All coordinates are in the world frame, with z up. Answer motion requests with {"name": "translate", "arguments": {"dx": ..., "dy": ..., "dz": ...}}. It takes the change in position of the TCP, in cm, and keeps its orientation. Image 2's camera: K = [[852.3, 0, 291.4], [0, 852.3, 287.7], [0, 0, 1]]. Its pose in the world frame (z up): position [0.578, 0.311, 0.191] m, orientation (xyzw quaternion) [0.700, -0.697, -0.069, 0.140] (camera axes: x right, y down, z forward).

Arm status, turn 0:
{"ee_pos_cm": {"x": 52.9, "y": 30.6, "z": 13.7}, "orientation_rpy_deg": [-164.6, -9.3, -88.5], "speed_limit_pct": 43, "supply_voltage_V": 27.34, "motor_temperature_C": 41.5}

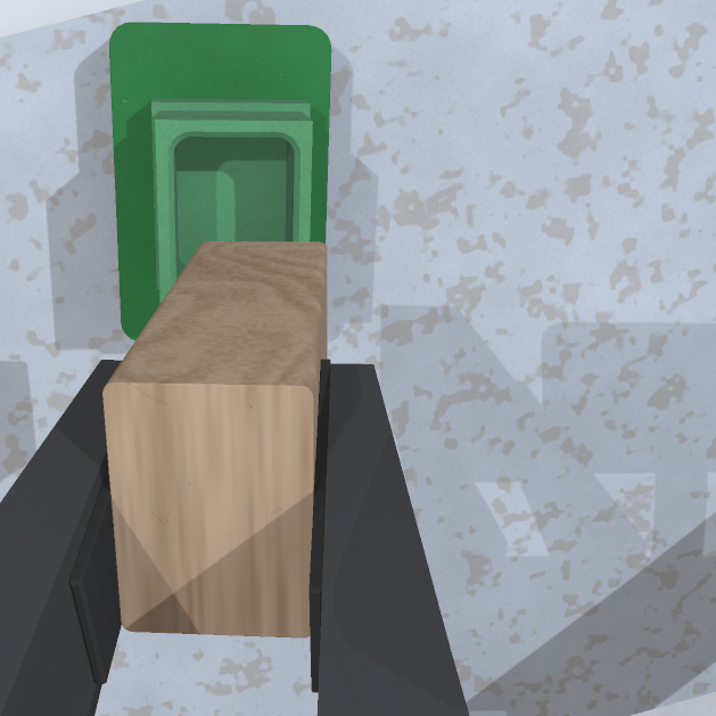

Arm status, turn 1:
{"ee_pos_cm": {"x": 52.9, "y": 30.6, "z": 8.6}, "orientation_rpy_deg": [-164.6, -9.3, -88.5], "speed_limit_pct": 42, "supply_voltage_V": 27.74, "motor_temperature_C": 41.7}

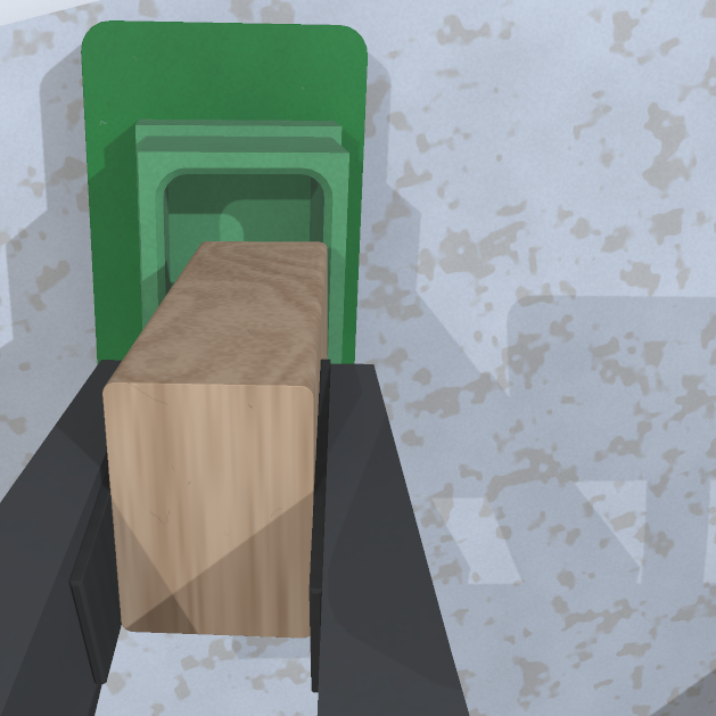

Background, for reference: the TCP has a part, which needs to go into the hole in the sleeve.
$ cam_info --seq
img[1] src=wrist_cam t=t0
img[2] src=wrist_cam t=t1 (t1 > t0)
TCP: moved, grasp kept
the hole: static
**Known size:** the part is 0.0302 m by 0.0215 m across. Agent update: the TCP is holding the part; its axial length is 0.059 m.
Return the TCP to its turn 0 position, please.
{"name": "translate", "arguments": {"dx": 0.0, "dy": 0.0, "dz": 5.1}}
